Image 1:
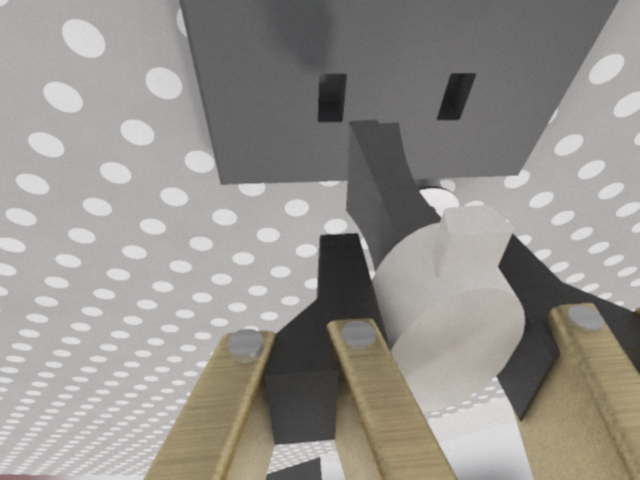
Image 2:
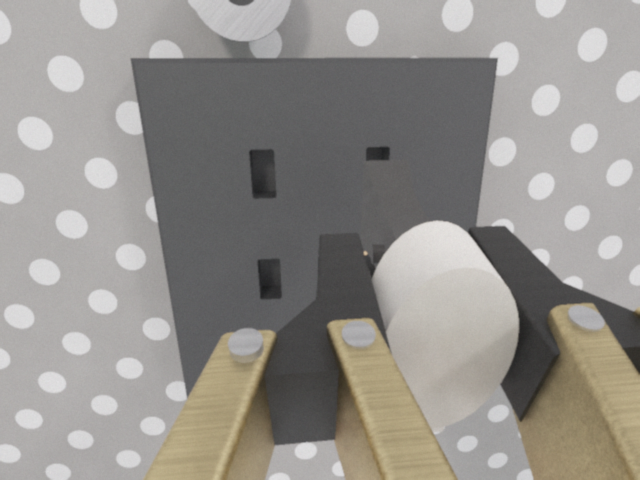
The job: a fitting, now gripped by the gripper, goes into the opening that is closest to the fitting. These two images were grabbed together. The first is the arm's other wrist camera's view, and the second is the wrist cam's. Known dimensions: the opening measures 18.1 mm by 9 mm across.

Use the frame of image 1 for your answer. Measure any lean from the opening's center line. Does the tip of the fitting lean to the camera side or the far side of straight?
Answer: It leans to the far side, by 9°.
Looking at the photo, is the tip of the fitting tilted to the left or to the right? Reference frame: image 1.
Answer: To the left.
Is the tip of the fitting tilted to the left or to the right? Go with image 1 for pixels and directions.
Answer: The tip is tilted to the left.
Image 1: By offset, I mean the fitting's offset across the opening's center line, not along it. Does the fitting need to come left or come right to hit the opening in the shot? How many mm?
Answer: Left, 6.0 mm
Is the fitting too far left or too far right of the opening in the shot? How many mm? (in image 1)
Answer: Right, 6.0 mm
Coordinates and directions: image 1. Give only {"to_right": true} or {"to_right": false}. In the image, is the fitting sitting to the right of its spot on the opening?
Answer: {"to_right": true}
